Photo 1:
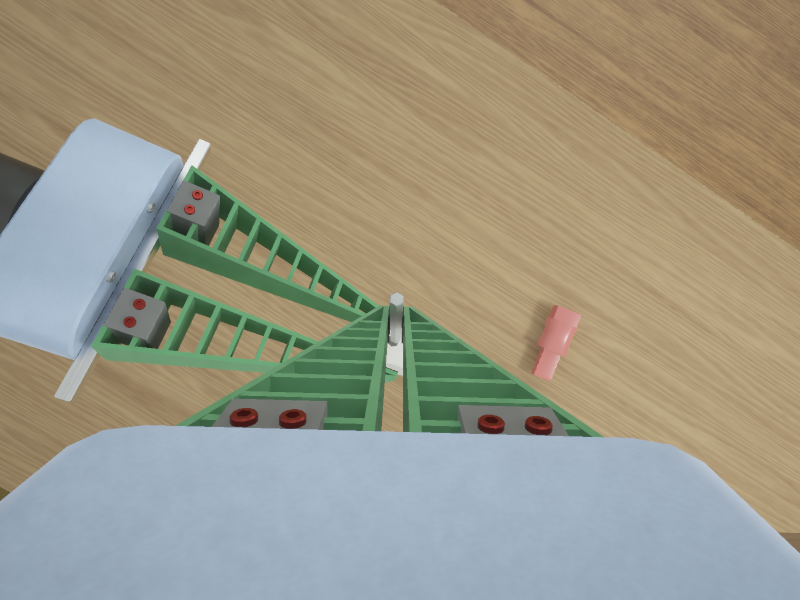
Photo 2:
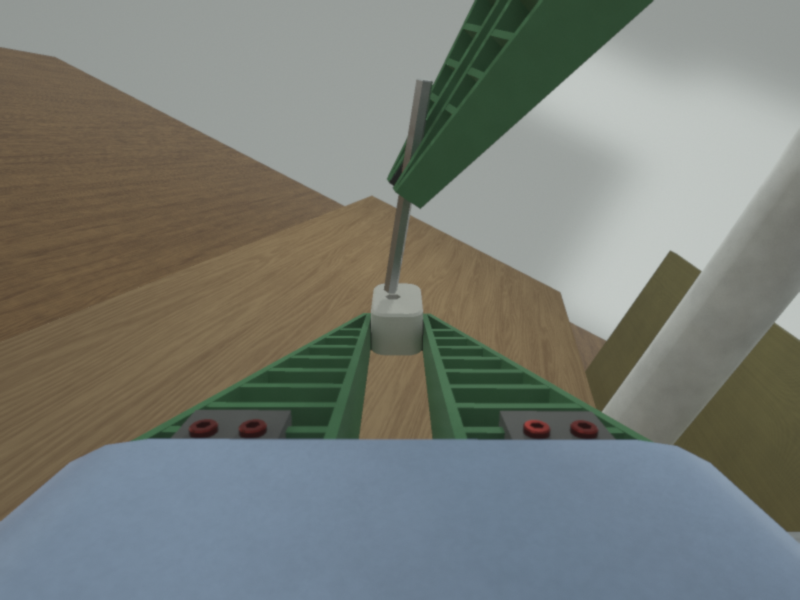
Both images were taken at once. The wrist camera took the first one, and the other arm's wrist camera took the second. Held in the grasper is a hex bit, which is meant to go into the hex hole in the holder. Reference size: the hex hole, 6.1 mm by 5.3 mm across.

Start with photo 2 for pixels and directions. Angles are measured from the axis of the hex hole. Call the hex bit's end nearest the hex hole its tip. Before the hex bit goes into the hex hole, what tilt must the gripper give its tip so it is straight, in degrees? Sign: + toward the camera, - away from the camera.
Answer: +9°
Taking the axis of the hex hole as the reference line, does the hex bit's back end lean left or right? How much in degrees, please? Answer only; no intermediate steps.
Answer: 8 degrees right
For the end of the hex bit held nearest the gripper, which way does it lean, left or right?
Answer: right
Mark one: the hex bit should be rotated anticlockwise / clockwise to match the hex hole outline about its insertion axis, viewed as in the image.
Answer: clockwise
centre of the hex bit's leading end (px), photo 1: [395, 338]
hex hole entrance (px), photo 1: [393, 341]
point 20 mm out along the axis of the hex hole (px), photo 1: [401, 329]
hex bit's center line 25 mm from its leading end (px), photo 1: [395, 327]
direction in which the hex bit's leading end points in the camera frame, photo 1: [-0.04, 0.25, 0.97]
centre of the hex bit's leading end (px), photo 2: [390, 290]
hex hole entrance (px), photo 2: [393, 296]
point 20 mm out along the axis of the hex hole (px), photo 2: [393, 245]
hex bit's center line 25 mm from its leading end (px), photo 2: [400, 229]
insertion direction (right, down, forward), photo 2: [-0.02, 0.93, 0.37]
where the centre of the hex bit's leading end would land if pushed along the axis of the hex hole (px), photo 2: [390, 296]
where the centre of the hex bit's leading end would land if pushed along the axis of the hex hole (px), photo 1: [394, 339]
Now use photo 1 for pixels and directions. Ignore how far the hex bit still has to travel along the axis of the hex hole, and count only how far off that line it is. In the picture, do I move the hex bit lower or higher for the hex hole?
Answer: Move it lower in the picture.
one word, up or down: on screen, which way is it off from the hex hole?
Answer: up
